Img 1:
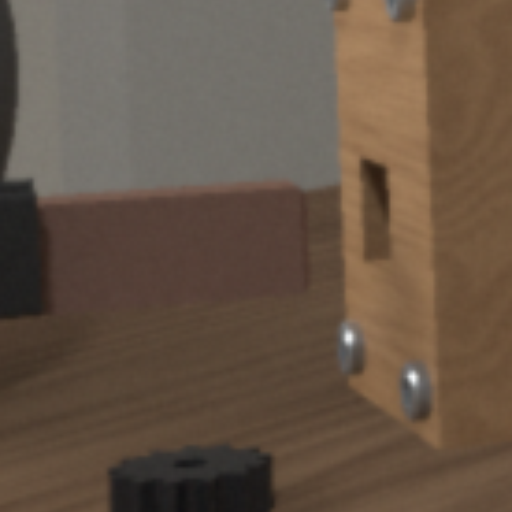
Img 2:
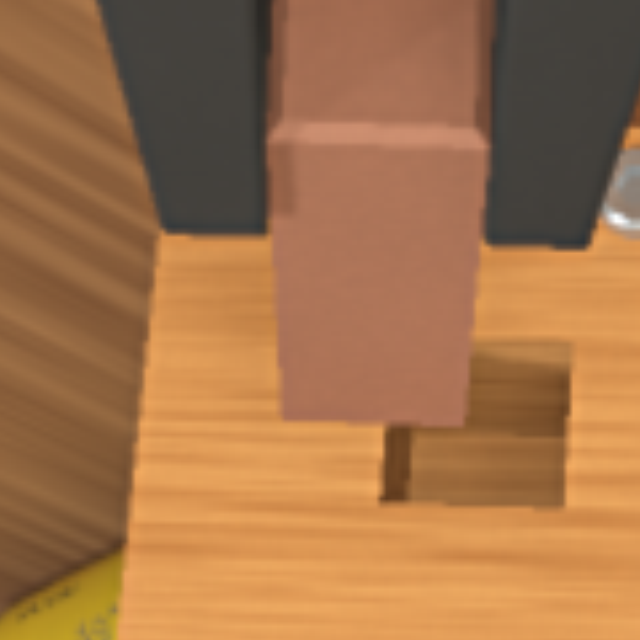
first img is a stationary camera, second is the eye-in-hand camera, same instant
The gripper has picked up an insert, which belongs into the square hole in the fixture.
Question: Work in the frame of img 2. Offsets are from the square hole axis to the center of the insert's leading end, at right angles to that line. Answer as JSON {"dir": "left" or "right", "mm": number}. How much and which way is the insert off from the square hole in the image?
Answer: {"dir": "left", "mm": 5.7}

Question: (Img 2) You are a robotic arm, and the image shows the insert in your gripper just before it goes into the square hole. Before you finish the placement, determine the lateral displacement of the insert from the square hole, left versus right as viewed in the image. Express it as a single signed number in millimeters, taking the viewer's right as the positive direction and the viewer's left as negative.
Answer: -5.7 mm

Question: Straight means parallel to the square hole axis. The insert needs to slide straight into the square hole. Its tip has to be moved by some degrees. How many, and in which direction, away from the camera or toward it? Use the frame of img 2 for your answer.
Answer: 2 degrees, toward the camera.

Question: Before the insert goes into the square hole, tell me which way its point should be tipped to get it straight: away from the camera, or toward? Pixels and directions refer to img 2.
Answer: Toward

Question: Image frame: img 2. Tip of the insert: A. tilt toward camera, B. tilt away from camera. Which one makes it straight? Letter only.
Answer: A

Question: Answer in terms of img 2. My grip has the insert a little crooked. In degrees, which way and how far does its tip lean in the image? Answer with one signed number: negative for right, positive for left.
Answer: 6°

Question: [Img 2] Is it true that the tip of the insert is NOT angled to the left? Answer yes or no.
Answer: no

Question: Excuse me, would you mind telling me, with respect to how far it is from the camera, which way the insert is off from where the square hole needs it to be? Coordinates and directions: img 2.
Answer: Too far from the camera
